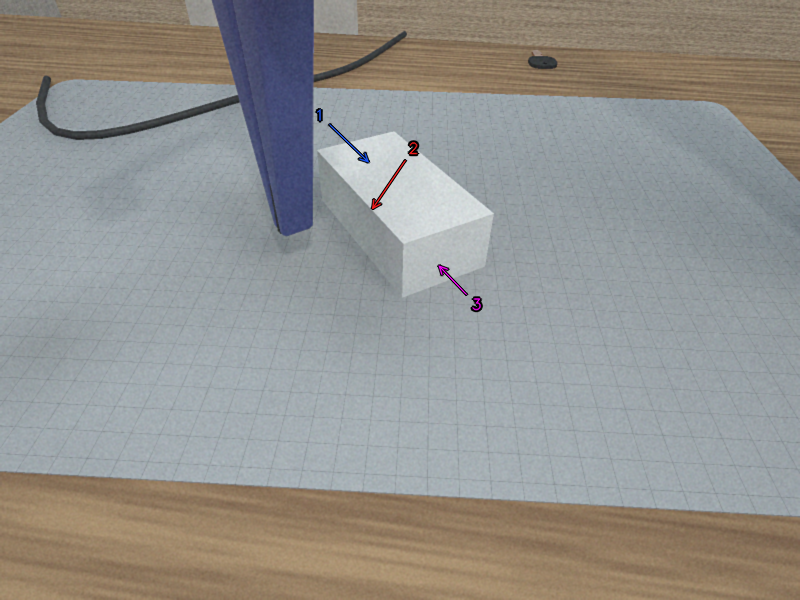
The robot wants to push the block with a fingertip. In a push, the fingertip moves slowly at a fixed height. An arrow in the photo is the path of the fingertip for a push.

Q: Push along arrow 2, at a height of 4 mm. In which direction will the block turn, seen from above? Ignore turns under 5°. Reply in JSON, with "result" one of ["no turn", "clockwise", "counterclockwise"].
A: {"result": "counterclockwise"}

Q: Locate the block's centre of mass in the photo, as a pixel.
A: [397, 206]
